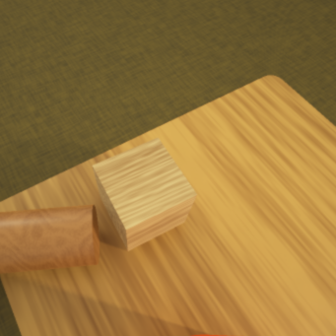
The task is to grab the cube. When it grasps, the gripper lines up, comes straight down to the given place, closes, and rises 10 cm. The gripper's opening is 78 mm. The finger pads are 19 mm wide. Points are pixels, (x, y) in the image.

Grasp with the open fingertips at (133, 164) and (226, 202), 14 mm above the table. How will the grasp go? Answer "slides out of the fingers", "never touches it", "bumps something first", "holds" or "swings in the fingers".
slides out of the fingers
